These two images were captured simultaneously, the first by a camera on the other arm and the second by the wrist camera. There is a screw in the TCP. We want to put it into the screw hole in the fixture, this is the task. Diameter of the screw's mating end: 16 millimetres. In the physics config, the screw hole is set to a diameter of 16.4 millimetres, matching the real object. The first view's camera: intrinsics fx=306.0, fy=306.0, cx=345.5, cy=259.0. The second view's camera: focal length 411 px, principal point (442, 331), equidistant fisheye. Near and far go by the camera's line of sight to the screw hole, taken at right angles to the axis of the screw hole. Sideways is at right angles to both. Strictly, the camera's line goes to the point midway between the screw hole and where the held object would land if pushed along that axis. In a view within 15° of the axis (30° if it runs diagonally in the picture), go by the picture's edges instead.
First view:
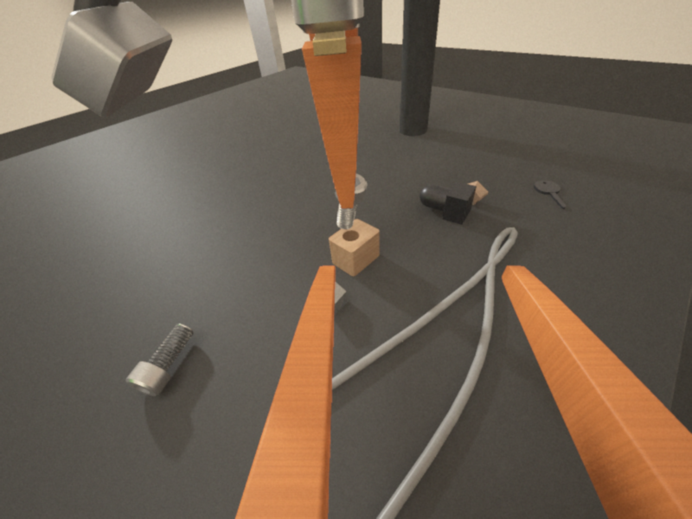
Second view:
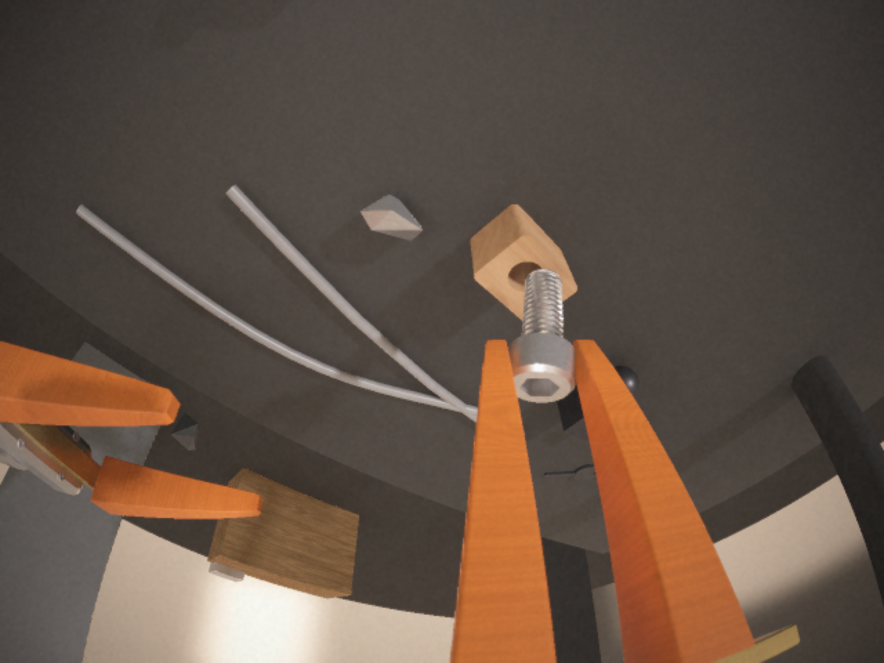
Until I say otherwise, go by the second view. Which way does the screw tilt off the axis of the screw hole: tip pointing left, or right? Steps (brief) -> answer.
Tip at (543, 281)
50 mm back along its center line: (539, 385)
If it were straight, that would be at (571, 369)
The difference has a component of 35.2 px left
At about 2.94 px/mm, that's 35.2 / 2.94 = 12.0 mm
Its tail end leans asin(12.0 / 50) = 14° that way, so its tip points right
So: Right

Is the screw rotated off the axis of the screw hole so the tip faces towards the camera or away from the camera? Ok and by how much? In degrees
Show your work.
If it were straight, the screw would be seen about 37° from end-on
It's seen about 45° from end-on
Its tail end leans 45 - 37 = 8° away from the camera, so its tip points towards the camera
So: Towards, 8 deg

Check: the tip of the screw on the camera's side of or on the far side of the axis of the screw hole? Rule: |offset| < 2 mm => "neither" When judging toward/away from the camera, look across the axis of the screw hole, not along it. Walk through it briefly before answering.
The second view: tip at (543, 281), screw hole at (525, 277)
The first view: tip at (344, 223), screw hole at (350, 235)
Let g be the gap along the axis, d the offset away from the second view's camera, and s the offset to the right in the second view
s ≈ 6.8 mm
In the second view it looks 3.9 mm out along the axis: 0.59 g + 0.81 d - 0.03 s = 3.9
In the first view it looks -4.8 mm across the axis (right is positive): 0.94 d - 0.35 s = -4.8
Solving: g = 10.5 mm, d = -2.6 mm
So: Camera's side

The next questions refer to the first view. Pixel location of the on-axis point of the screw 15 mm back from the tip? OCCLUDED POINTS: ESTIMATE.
(346, 212)

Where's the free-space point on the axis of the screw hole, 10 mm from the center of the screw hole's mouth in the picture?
(350, 227)

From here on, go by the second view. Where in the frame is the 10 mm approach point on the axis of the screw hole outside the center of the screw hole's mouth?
(529, 290)

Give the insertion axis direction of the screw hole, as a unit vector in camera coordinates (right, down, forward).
[0.00, -0.67, 0.75]

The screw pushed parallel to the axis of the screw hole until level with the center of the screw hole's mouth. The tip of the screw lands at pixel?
(539, 267)

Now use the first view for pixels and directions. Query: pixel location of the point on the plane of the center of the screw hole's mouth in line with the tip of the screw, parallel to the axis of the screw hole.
(345, 232)

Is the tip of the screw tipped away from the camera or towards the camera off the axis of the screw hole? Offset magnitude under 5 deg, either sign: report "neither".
Away

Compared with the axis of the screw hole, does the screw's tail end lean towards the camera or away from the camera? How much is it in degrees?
Towards, 11 deg
